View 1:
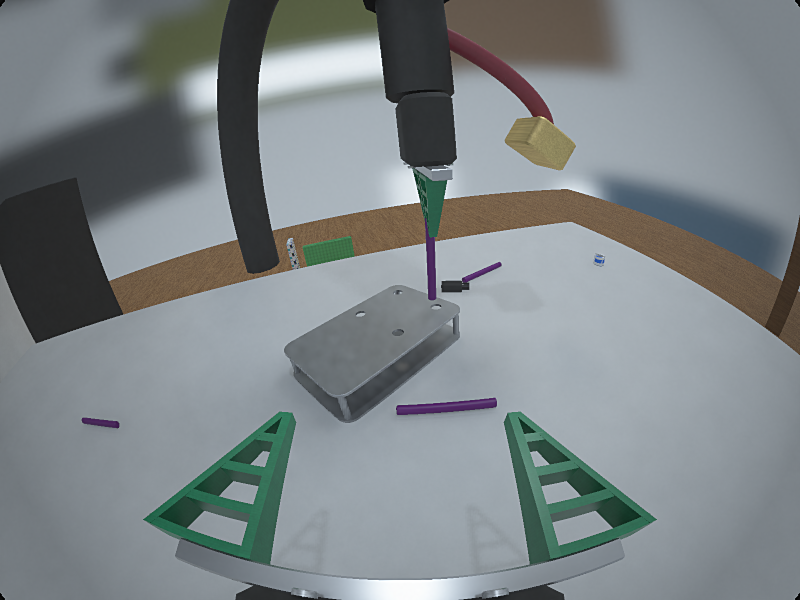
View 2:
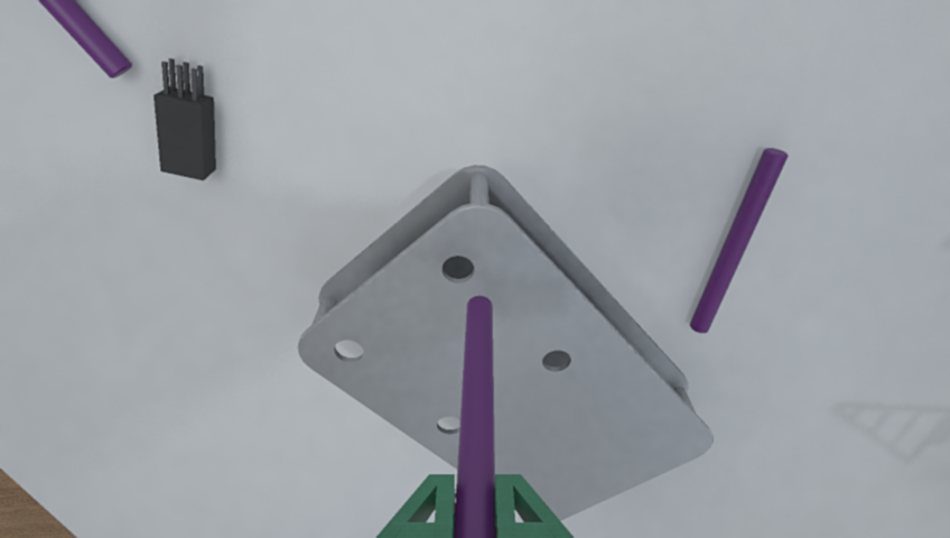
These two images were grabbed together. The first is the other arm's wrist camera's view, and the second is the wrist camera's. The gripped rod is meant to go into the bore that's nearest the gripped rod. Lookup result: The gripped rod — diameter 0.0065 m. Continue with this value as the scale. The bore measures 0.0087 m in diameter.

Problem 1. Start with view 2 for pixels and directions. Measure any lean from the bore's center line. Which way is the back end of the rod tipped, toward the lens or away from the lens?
Toward the lens
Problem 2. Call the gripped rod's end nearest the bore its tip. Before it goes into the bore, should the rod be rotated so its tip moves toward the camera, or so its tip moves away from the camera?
It should be rotated so its tip moves toward the camera.
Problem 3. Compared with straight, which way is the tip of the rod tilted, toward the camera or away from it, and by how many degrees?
Away from the camera, 2°
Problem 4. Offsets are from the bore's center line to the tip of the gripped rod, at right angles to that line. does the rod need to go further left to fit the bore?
yes
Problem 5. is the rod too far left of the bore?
no
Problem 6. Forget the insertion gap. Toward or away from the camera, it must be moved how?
Toward the camera
